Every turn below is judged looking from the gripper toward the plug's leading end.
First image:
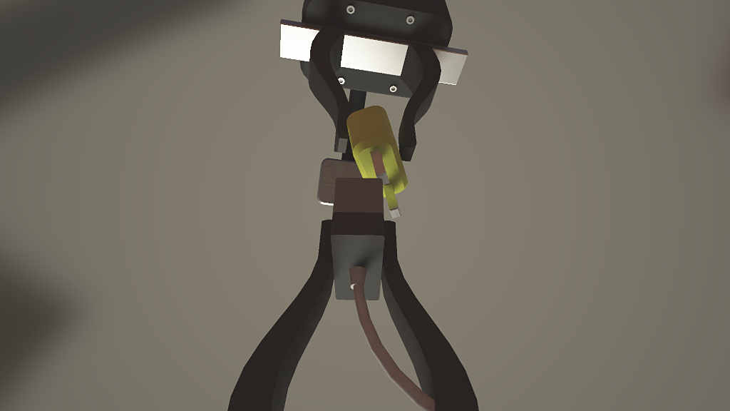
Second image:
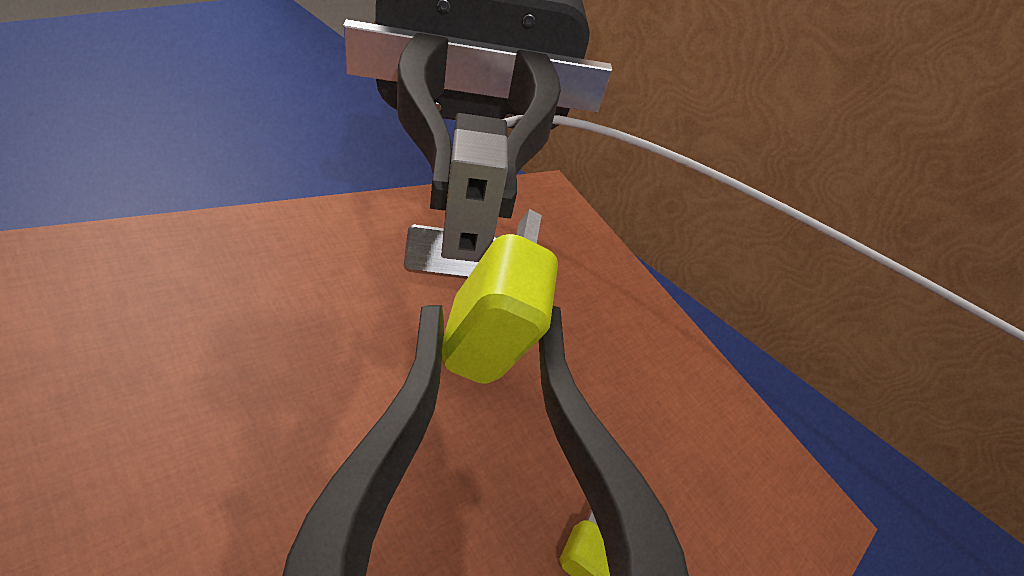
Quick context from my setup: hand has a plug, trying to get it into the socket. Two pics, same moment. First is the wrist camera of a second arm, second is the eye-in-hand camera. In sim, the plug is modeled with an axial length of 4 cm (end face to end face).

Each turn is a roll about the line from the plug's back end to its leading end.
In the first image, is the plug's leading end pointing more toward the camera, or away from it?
toward
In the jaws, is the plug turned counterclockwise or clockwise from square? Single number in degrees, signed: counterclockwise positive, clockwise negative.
-26
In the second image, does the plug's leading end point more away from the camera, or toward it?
away
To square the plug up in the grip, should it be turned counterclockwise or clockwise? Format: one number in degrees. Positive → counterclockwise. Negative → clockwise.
26
